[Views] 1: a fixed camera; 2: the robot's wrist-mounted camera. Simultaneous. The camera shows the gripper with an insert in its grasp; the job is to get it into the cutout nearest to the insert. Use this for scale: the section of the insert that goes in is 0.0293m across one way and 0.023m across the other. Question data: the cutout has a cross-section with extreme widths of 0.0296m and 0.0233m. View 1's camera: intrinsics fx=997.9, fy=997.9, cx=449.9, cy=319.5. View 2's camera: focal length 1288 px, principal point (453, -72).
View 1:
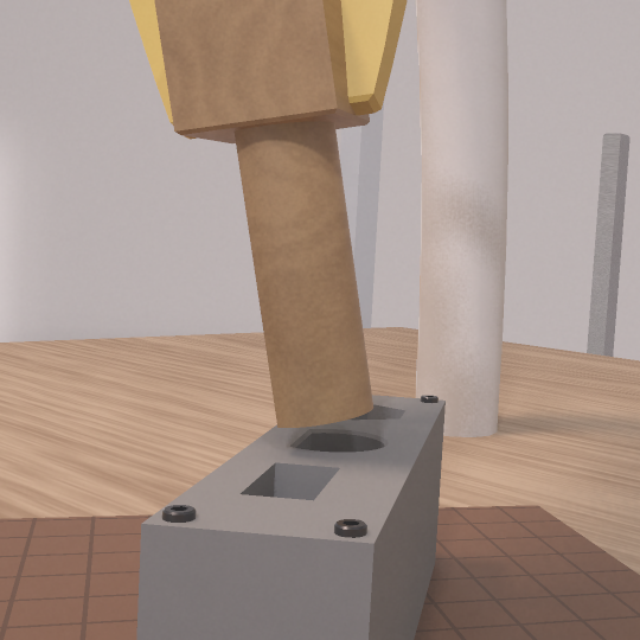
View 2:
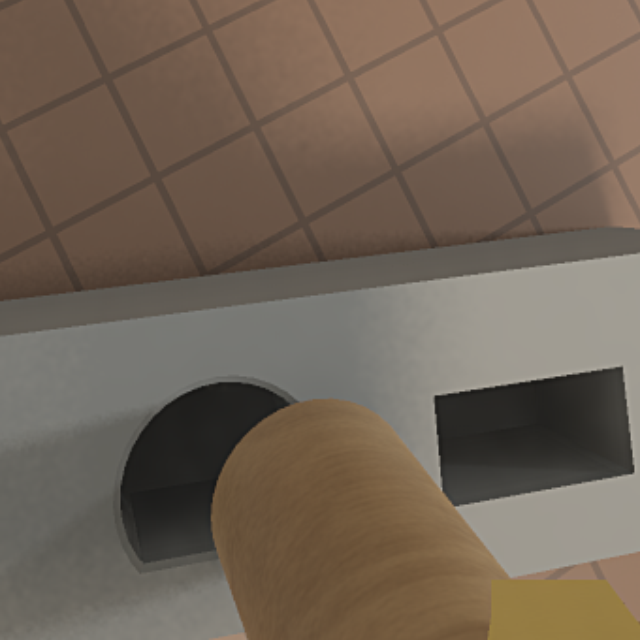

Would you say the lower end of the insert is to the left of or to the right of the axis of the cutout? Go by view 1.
left

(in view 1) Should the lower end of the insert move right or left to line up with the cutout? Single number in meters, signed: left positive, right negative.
-0.0039

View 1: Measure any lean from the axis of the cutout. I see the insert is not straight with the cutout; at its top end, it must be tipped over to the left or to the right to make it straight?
It must be tipped to the right.

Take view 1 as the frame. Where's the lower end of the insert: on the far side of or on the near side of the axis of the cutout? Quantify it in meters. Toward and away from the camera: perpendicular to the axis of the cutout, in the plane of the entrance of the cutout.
0.0111 m to the near side

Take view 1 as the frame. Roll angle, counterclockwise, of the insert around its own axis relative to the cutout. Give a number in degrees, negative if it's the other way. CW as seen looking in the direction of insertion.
-2

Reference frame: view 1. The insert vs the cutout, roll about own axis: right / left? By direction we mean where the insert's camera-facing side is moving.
left

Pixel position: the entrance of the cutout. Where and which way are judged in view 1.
(332, 439)

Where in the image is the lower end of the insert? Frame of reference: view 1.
(319, 414)

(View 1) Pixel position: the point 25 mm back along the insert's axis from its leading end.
(306, 323)

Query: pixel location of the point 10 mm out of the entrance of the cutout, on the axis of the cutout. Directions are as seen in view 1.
(334, 405)

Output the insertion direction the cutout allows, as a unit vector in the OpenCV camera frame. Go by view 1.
[-0.06, 0.99, 0.08]

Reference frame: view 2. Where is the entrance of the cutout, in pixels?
(224, 488)

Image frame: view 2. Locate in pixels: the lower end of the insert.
(314, 502)

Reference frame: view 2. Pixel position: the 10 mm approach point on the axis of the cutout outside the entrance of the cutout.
(232, 504)

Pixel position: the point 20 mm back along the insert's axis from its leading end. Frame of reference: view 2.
(351, 568)

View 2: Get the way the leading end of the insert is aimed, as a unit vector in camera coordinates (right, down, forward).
[-0.33, 0.00, 0.94]

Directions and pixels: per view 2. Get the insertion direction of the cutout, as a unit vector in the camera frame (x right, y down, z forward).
[-0.28, 0.18, 0.94]

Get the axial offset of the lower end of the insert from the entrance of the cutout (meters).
0.0091

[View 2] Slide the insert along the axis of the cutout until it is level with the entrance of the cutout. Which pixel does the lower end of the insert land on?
(303, 487)

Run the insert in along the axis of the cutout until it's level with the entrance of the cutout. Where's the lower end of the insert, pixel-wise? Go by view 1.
(318, 447)

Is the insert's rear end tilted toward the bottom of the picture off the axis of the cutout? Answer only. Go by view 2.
yes

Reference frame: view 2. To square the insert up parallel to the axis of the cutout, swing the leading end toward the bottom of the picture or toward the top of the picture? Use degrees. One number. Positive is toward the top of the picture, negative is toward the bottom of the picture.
-10
